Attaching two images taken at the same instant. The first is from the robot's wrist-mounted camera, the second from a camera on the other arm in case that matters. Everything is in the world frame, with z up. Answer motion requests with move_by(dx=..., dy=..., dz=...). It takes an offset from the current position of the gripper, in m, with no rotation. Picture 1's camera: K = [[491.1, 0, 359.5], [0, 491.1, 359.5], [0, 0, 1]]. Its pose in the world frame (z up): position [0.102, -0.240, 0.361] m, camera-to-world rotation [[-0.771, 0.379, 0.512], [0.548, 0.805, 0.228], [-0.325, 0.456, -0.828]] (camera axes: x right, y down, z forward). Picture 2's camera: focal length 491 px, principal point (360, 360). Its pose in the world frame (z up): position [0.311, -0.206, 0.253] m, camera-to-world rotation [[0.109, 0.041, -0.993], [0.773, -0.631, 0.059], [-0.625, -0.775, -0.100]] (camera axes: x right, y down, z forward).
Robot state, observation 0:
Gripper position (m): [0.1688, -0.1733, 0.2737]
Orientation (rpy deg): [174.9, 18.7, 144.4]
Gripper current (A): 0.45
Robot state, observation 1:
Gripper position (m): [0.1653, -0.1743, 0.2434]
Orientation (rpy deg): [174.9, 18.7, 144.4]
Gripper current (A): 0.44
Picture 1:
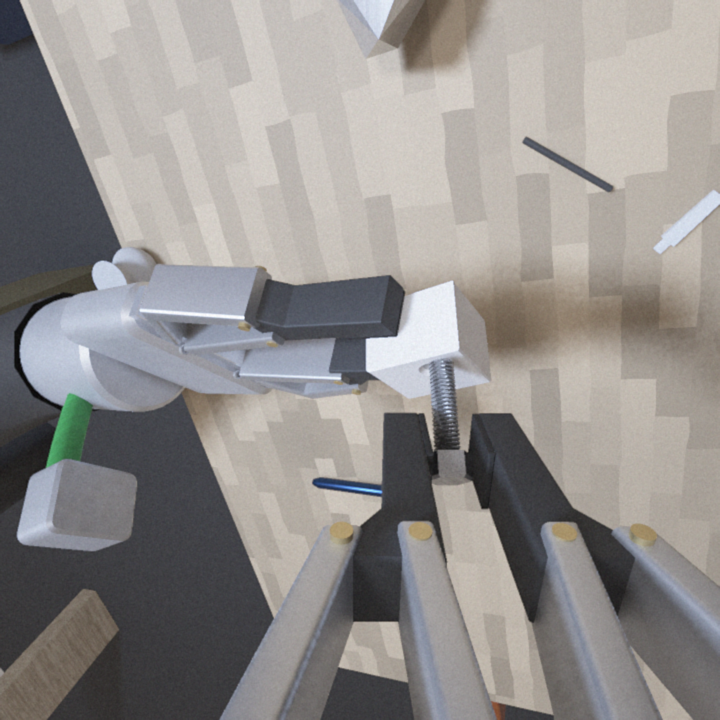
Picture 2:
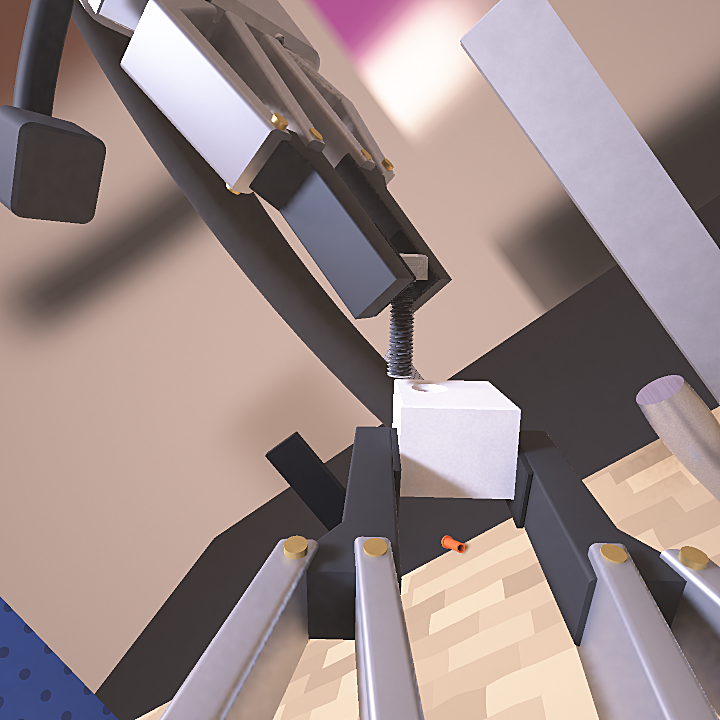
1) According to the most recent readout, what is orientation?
[174.9, 18.7, 144.4]

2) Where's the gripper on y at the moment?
-0.1743
